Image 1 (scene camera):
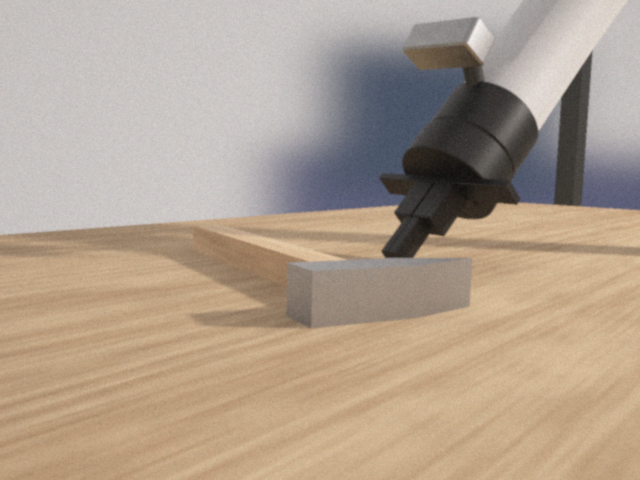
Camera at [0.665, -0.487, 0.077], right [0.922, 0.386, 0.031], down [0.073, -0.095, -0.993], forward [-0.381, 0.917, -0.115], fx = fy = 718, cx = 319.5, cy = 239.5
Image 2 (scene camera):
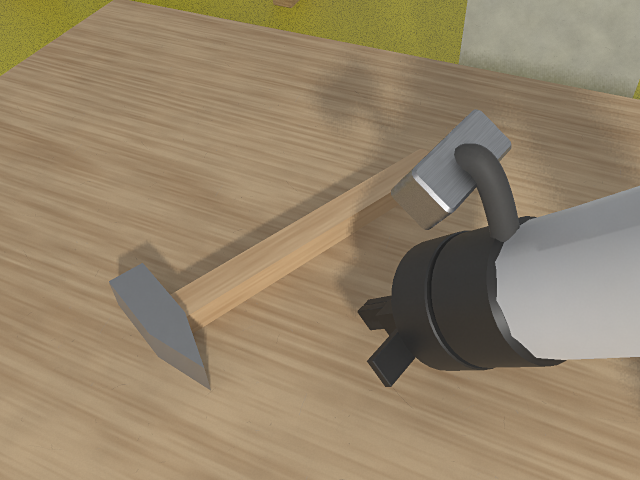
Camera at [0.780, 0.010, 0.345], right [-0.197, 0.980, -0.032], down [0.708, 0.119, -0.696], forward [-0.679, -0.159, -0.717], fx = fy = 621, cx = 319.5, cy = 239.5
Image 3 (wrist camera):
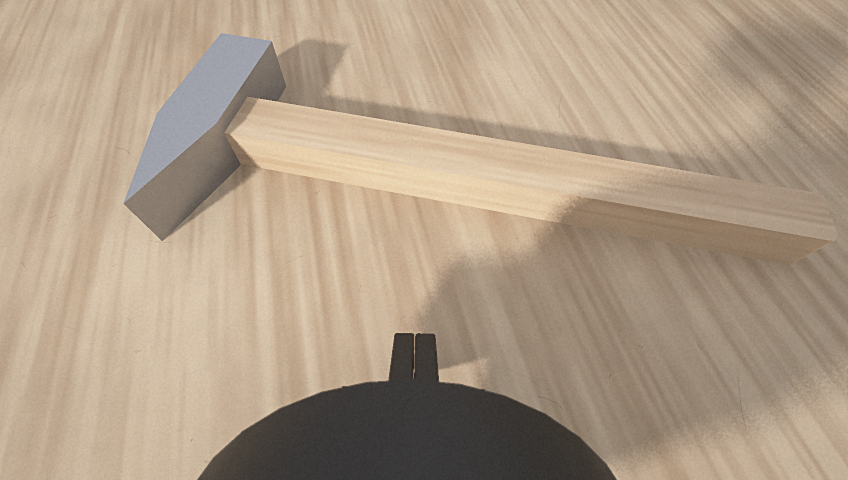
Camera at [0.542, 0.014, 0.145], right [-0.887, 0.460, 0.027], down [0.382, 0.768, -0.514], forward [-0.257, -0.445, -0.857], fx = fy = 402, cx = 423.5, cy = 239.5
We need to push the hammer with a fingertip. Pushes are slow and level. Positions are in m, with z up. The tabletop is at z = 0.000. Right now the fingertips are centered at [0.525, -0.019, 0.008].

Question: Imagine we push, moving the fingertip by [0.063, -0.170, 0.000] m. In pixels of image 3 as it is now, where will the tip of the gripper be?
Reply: [143, 101]

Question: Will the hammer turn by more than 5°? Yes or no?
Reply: Yes

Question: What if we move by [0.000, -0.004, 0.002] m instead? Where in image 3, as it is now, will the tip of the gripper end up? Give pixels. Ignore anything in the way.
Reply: [409, 341]

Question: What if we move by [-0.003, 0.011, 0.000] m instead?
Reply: [437, 377]

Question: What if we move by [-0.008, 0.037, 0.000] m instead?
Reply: [491, 448]
